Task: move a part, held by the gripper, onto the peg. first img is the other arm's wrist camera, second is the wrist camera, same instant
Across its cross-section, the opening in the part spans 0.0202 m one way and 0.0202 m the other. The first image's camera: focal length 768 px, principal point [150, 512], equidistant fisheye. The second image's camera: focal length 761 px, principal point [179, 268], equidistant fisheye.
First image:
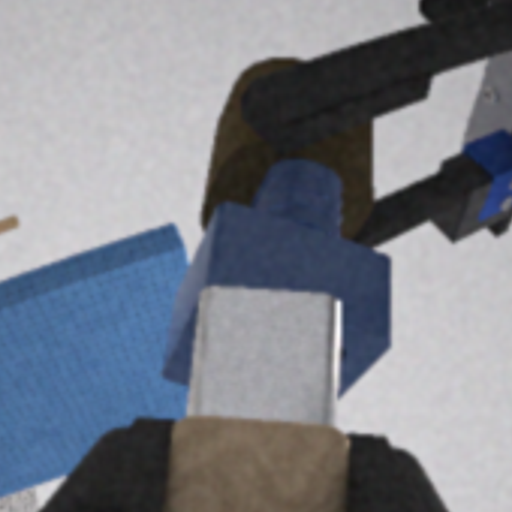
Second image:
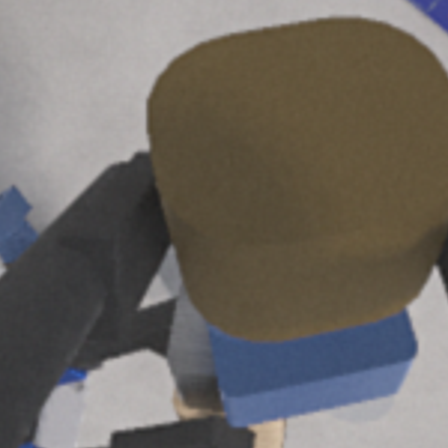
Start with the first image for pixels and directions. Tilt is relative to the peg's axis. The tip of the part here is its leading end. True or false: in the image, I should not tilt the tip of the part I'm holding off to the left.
True
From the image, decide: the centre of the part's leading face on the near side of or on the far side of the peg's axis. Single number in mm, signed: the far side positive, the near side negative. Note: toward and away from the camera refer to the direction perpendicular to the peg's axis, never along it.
13.0
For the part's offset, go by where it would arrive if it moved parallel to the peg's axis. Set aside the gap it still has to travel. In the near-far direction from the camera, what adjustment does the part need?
Move it nearer the camera.
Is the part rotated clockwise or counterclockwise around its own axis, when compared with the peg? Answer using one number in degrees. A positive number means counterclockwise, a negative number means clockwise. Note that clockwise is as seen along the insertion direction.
19
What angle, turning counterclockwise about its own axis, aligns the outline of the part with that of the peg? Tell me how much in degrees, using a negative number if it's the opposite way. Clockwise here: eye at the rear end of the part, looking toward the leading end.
-19
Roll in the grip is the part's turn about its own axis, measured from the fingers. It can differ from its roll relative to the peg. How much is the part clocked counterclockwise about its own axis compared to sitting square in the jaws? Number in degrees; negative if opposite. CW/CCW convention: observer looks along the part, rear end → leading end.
16
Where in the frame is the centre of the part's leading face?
[269, 361]
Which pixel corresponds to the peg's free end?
[267, 329]
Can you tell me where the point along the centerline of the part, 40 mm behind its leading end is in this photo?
[286, 188]
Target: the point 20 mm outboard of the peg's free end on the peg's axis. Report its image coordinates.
[272, 228]
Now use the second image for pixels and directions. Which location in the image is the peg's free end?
[226, 325]
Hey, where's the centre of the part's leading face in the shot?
[298, 330]
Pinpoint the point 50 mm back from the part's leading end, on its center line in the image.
[306, 166]
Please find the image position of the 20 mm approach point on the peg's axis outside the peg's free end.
[218, 271]
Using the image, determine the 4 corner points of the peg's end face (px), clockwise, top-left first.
[182, 274], [285, 283], [273, 381], [164, 369]
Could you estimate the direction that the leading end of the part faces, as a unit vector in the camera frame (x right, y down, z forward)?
[0.12, 0.45, 0.88]
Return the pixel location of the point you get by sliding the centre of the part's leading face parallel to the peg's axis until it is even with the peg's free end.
[297, 336]
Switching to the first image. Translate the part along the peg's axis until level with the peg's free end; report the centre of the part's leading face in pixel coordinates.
[268, 374]
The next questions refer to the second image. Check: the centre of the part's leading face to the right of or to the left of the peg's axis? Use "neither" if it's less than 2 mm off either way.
right
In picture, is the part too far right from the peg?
Yes
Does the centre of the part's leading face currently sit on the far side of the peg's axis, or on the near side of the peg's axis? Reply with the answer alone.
near side
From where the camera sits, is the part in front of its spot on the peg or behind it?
in front
